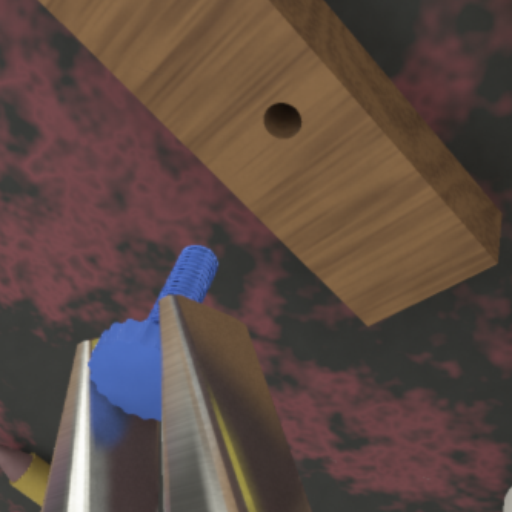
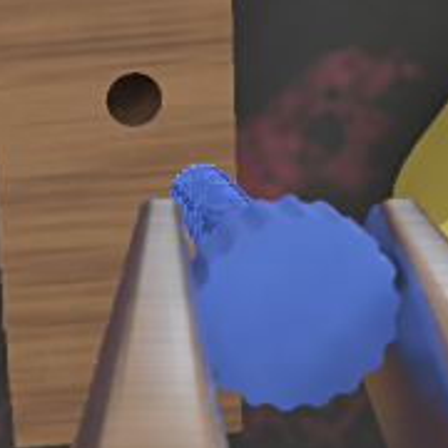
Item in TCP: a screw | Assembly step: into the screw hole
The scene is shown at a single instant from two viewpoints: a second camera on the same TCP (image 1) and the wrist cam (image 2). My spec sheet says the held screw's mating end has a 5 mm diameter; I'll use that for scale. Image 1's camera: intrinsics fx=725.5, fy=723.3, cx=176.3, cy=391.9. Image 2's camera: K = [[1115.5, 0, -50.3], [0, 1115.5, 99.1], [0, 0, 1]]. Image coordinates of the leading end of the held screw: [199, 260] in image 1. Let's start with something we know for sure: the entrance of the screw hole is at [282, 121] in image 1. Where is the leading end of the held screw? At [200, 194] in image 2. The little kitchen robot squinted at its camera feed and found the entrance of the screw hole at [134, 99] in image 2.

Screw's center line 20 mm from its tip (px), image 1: [145, 372]
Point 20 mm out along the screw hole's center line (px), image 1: [248, 194]
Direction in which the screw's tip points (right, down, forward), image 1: [0.31, -0.71, 0.63]
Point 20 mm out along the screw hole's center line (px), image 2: [169, 155]
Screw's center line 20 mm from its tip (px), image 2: [288, 303]
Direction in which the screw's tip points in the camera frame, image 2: [-0.03, -0.23, 0.97]
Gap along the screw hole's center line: 36.2 mm
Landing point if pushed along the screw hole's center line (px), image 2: [127, 82]
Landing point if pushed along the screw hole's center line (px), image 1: [270, 114]

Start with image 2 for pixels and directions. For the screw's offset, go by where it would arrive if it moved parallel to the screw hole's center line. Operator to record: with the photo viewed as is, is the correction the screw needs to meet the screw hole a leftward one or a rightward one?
Rightward

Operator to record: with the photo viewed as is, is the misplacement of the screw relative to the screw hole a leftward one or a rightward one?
Leftward

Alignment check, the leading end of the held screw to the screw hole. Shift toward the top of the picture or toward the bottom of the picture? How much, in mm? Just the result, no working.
Down, 2.0 mm

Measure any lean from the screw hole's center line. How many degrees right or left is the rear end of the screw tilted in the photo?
2° right.

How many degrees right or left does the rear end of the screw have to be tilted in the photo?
2° left.

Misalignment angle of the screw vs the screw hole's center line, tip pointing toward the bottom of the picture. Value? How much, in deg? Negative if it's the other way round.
1
